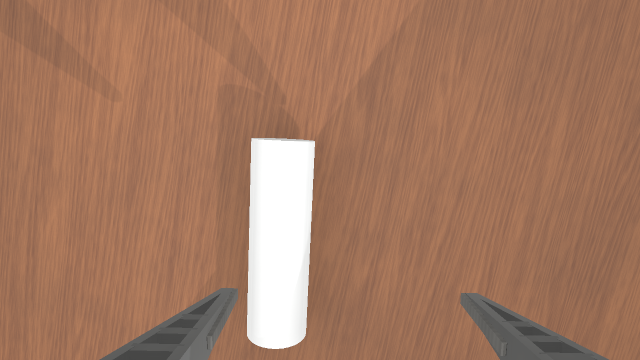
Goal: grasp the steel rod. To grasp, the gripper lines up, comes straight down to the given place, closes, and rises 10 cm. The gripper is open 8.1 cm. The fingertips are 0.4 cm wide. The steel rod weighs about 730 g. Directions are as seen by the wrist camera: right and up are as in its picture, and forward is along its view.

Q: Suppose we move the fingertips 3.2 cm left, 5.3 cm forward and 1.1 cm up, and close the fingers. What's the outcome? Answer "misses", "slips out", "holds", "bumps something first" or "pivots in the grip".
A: slips out
